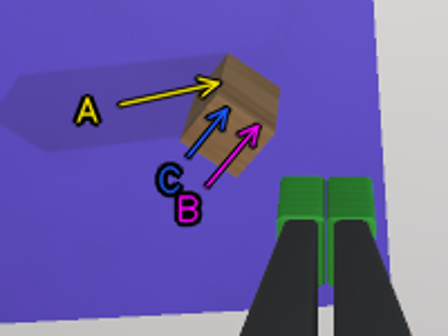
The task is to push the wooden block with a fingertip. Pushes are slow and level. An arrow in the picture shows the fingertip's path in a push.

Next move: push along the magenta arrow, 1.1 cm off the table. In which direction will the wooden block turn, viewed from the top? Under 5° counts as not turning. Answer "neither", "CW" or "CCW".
CCW
